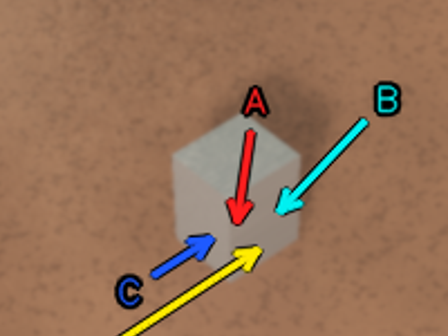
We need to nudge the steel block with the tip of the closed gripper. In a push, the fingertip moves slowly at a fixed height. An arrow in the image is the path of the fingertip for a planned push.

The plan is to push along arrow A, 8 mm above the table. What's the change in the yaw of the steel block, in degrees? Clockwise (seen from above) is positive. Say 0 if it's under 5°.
0

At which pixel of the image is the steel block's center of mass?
[236, 197]
